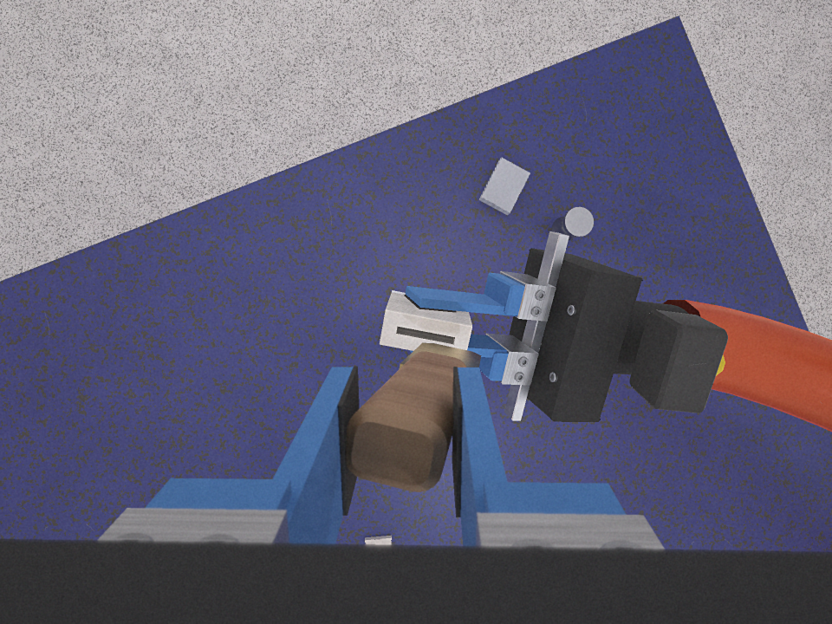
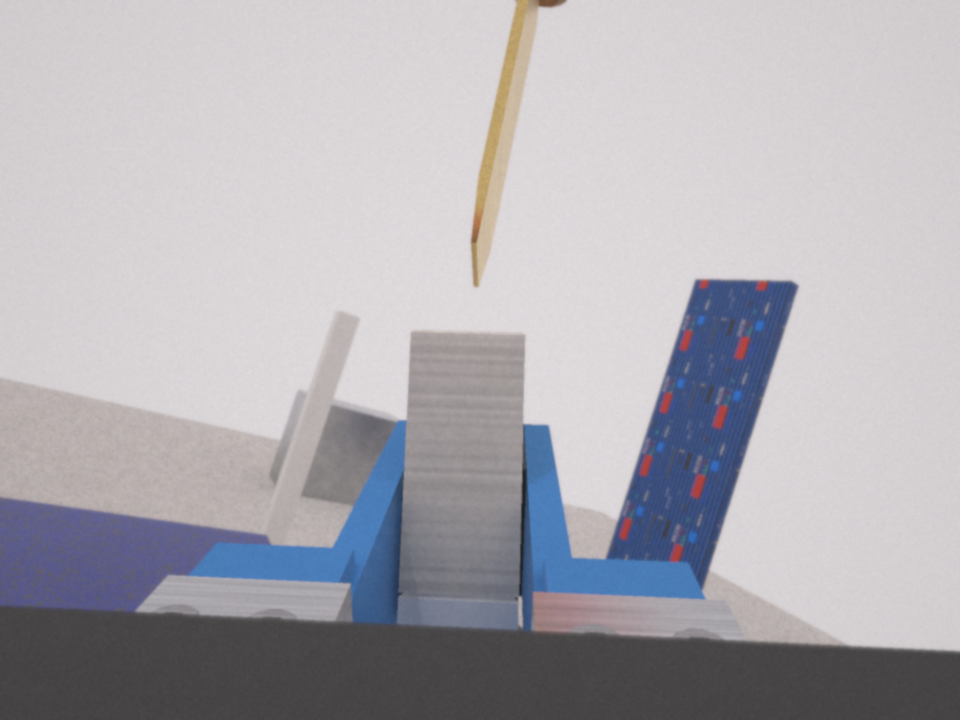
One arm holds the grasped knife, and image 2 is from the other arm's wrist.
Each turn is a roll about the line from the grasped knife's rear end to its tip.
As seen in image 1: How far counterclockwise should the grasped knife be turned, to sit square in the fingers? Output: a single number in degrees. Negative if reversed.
11
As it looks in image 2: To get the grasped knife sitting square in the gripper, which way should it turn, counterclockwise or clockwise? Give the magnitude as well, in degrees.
clockwise, 11°
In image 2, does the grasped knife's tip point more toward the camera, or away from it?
toward
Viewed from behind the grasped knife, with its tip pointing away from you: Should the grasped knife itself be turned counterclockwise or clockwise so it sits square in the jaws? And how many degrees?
counterclockwise, 11°
